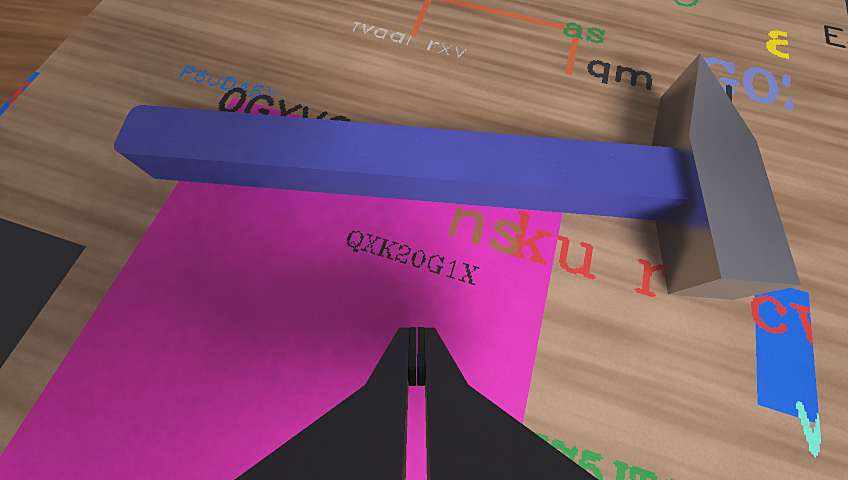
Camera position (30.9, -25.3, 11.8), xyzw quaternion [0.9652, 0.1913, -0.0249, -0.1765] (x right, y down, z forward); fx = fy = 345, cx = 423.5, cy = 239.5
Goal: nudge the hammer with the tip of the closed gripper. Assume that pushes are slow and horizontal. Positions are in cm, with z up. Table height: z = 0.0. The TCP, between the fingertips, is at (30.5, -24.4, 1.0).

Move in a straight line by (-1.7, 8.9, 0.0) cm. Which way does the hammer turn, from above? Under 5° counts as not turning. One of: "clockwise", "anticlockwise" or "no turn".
clockwise
